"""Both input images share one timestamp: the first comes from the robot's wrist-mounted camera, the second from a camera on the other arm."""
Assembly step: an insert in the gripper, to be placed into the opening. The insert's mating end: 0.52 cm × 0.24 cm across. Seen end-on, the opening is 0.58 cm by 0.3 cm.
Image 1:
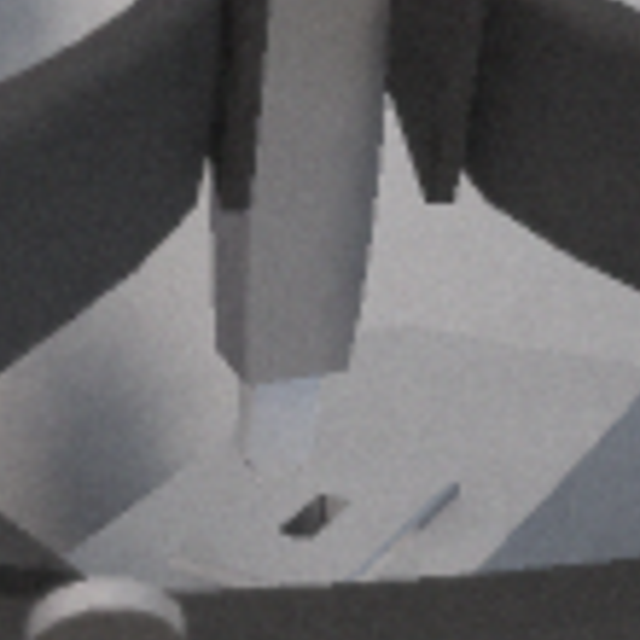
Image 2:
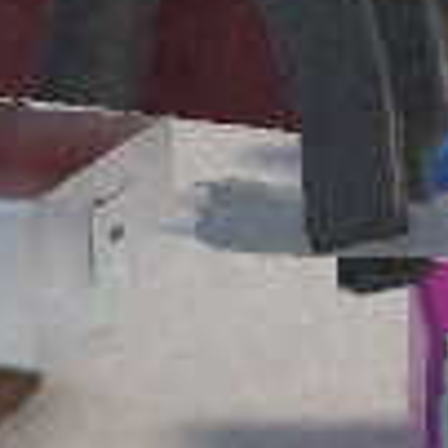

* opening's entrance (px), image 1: (314, 516)
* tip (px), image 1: (273, 479)
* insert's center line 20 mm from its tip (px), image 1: (291, 215)
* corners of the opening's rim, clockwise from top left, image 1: (274, 531), (320, 492), (354, 501), (308, 541)
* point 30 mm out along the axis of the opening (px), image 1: (270, 136)
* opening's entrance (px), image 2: (116, 231)
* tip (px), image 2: (157, 227)
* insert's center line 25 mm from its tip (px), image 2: (294, 228)
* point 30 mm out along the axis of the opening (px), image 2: (291, 247)
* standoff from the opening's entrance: 6 mm
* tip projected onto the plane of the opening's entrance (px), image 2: (126, 224)
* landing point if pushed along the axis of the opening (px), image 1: (280, 545)
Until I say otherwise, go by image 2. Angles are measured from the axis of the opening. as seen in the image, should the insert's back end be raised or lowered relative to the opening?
it should be lowered.
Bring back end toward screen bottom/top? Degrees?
Toward screen bottom, 4°
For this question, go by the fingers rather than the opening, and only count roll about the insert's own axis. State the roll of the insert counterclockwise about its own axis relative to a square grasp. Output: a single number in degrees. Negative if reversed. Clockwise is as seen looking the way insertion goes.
15
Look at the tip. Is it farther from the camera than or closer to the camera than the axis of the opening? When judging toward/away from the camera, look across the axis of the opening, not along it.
farther
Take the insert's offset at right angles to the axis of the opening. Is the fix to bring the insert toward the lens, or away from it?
Toward the lens, 4 mm.
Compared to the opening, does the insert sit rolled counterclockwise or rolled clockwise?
clockwise
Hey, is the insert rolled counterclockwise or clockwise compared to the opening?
clockwise
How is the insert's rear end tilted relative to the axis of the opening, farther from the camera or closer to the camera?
closer
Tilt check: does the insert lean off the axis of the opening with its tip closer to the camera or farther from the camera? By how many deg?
9° farther
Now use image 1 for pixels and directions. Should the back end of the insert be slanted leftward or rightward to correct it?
It should be slanted leftward.
